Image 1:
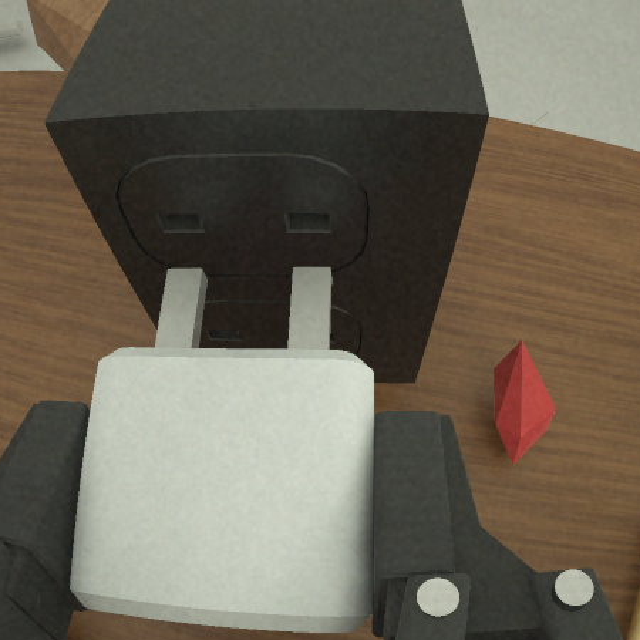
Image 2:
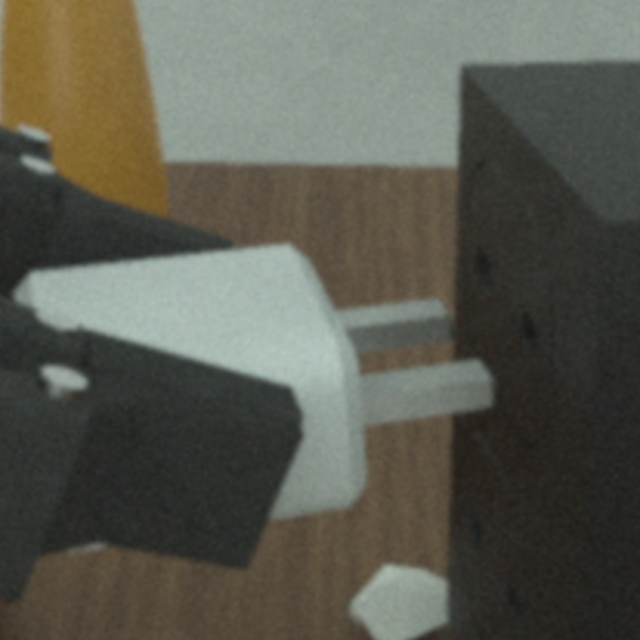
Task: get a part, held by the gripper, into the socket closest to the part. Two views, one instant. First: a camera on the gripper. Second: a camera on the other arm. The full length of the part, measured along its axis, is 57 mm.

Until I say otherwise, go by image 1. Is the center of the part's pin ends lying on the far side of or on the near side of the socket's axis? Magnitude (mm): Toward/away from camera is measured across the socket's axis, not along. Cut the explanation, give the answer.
far side, 6 mm
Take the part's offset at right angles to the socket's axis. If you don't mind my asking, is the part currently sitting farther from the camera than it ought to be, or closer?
farther
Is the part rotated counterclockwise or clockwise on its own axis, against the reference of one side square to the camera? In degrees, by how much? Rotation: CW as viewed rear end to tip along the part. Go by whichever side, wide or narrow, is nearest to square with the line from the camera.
counterclockwise, 13 degrees
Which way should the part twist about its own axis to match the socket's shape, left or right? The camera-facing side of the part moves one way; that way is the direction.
right
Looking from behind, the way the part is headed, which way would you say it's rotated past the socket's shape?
Counterclockwise.
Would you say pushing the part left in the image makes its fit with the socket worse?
No
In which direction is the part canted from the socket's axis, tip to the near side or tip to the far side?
near side
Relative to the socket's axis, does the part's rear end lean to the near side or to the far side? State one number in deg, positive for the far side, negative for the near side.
3
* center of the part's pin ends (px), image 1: (249, 271)
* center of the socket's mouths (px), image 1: (243, 223)
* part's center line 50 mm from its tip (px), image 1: (225, 574)
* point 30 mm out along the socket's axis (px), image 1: (222, 391)
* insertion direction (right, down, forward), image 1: [0.02, -0.88, 0.48]
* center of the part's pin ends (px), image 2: (467, 349)
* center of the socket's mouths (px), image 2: (505, 300)
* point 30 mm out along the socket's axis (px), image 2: (284, 318)
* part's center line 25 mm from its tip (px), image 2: (284, 374)
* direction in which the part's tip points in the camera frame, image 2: [0.94, -0.14, 0.32]
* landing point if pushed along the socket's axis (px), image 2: (505, 346)
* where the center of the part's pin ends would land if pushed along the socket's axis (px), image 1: (252, 245)
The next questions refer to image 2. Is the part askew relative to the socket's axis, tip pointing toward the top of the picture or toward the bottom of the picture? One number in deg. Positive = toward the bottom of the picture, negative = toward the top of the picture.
-3
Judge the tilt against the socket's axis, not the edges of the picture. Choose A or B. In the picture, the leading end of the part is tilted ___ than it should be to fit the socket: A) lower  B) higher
B
